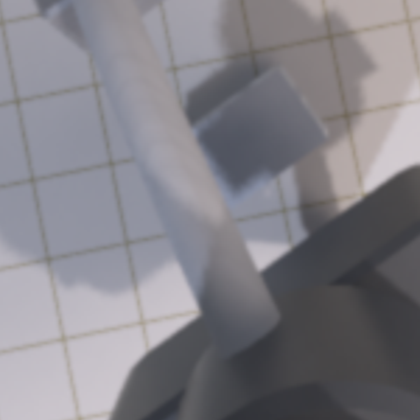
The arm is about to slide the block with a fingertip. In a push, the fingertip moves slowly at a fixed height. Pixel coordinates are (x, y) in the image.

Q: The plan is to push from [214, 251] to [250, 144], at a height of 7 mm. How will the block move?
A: It slides along with almost no turn.
